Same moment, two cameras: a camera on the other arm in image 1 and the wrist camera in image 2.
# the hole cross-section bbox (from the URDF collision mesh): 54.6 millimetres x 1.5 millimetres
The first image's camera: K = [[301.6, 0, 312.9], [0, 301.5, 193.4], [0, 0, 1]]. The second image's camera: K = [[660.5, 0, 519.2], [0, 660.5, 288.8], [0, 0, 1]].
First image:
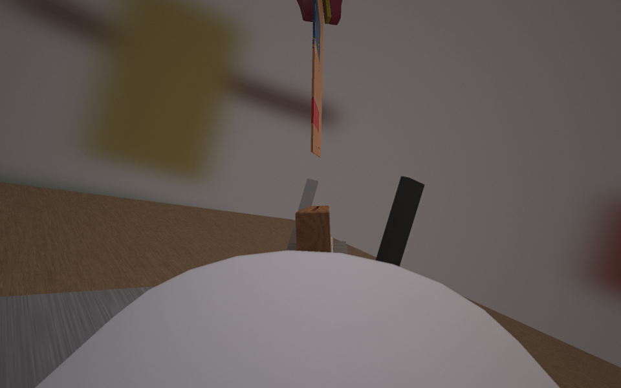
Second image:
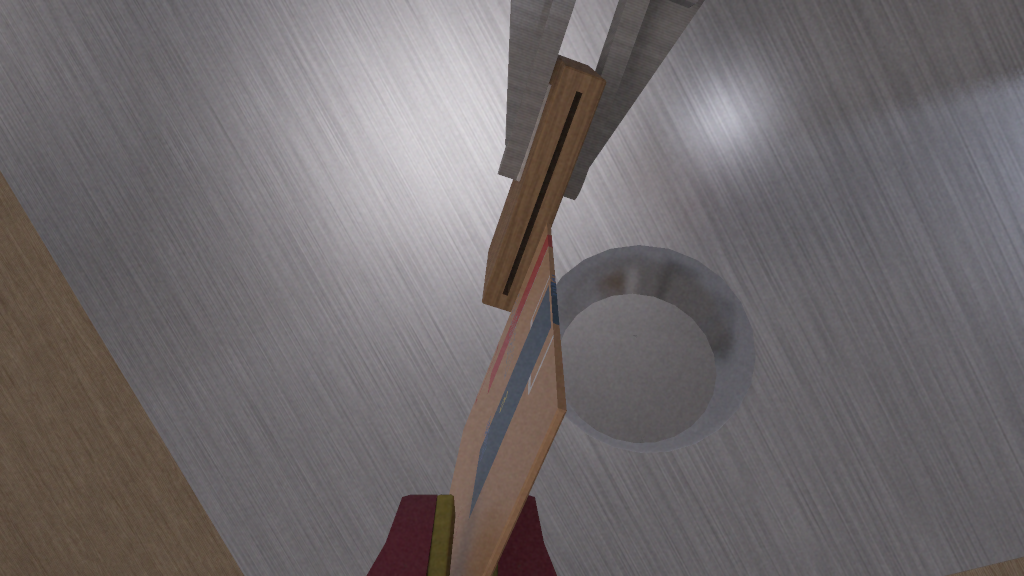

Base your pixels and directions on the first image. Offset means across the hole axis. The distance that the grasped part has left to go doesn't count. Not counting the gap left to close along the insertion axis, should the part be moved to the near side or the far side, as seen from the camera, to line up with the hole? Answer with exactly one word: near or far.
near
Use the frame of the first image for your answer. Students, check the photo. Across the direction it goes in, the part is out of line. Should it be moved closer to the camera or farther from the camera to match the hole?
Closer
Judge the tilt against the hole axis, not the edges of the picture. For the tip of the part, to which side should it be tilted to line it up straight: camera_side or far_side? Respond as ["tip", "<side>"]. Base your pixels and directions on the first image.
["tip", "camera_side"]
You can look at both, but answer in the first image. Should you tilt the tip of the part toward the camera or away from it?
toward
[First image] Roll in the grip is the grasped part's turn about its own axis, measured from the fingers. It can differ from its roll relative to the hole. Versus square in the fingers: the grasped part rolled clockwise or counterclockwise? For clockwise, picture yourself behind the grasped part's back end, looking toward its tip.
Clockwise
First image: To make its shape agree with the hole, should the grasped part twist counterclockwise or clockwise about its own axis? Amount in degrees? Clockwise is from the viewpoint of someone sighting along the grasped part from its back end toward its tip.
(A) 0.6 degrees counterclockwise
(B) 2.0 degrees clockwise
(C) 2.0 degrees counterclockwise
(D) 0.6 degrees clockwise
C
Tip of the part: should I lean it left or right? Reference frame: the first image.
Right.
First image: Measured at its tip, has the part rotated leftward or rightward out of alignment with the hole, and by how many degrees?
Leftward, 3.3°
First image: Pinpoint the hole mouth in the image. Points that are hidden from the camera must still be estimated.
(316, 208)
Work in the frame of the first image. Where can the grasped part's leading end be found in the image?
(316, 155)
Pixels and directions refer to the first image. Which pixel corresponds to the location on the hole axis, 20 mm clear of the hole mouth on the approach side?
(314, 159)
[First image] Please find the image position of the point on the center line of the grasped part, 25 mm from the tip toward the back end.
(317, 103)
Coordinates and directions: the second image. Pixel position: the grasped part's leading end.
(504, 332)
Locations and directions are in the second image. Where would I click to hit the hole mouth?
(539, 199)
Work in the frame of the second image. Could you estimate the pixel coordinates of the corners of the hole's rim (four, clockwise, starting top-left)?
(575, 94), (581, 96), (508, 293), (503, 291)
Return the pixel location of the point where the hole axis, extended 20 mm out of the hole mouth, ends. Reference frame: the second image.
(542, 224)
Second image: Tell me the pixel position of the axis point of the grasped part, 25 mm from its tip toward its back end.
(498, 378)
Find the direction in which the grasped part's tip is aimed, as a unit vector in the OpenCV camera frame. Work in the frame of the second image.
[0.03, -0.30, 0.96]
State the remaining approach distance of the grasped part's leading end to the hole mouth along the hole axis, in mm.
25.0 mm
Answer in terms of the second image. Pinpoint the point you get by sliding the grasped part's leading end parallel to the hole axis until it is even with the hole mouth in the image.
(506, 288)
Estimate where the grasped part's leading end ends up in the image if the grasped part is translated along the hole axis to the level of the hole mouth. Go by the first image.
(318, 206)
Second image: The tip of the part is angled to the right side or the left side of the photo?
It is angled to the right side.
